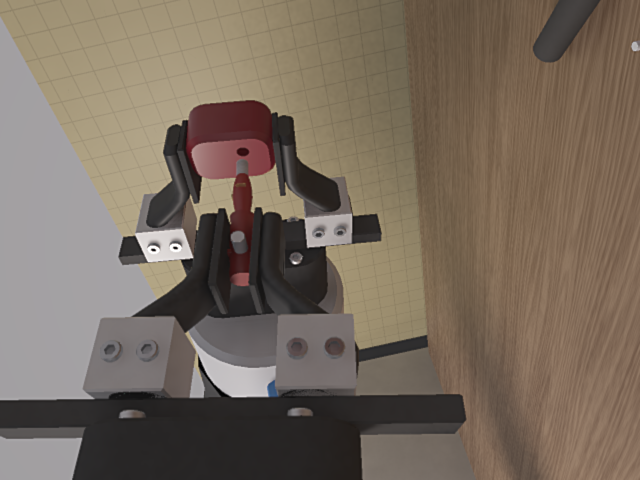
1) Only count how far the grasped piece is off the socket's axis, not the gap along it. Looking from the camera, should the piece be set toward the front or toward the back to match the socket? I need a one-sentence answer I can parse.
It should be set toward the back.
